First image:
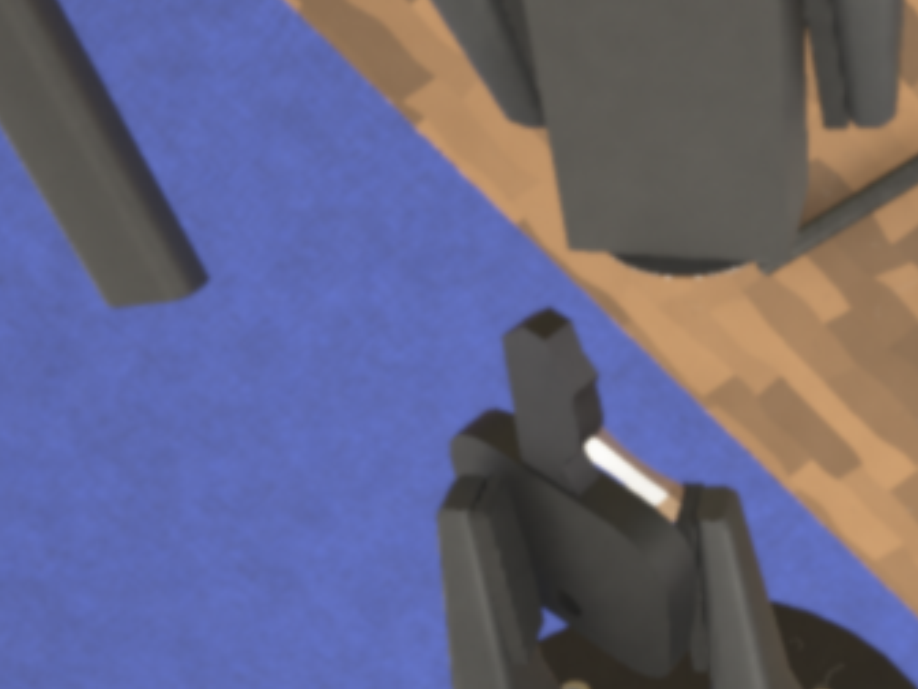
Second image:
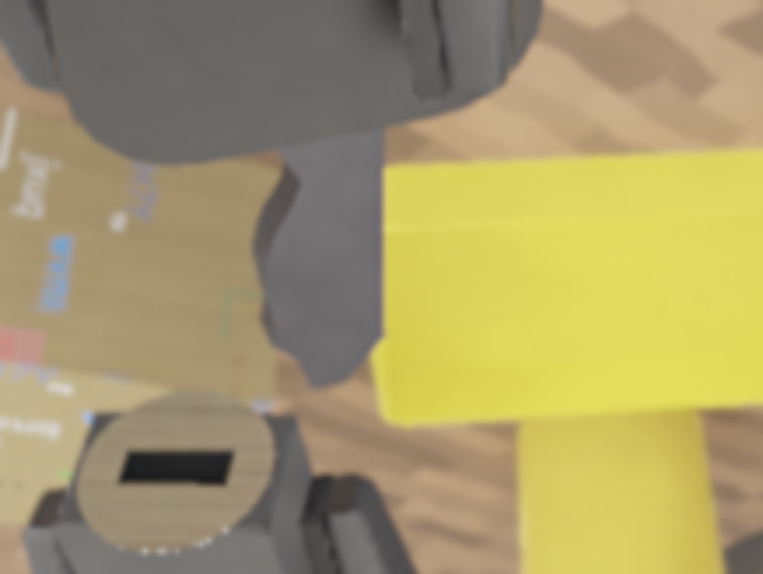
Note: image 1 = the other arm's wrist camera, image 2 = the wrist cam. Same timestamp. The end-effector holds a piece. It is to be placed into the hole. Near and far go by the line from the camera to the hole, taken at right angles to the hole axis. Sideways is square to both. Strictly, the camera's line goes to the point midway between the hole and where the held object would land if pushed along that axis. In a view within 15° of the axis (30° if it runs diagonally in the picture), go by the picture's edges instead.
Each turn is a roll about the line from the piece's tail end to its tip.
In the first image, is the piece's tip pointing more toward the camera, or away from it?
toward
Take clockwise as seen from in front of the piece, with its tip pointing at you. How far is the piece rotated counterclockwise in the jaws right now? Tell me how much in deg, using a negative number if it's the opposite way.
-28.6
